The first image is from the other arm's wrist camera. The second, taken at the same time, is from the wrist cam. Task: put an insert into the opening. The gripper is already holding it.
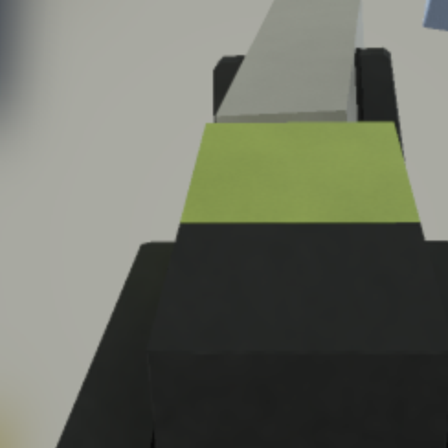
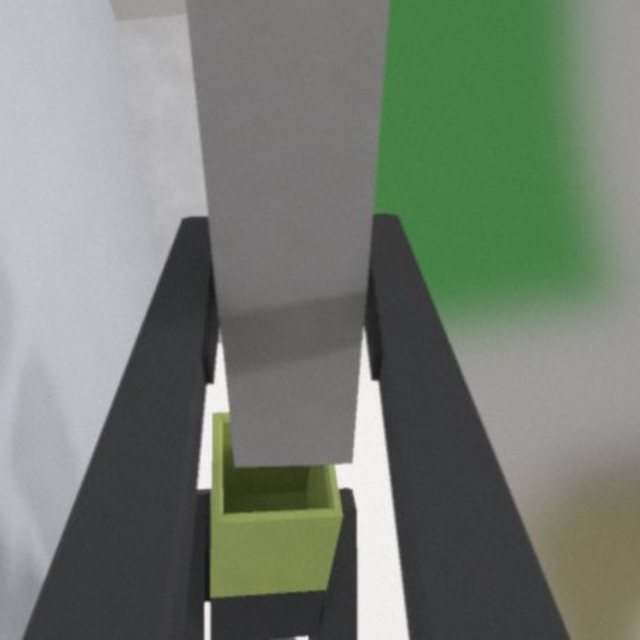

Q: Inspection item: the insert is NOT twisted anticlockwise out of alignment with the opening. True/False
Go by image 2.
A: True
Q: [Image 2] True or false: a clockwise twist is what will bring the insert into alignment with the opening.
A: False
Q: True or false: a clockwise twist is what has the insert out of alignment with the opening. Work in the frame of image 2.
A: True
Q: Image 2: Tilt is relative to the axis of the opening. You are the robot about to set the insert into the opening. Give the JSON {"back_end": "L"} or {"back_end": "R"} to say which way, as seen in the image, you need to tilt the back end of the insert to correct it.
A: {"back_end": "R"}
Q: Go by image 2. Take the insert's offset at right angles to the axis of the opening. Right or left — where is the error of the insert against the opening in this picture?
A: Right
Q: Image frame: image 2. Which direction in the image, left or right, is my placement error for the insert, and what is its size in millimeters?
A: Right, 3.5 mm
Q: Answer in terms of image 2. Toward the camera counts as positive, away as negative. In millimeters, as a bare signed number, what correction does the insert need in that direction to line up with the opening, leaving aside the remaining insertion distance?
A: -3.5
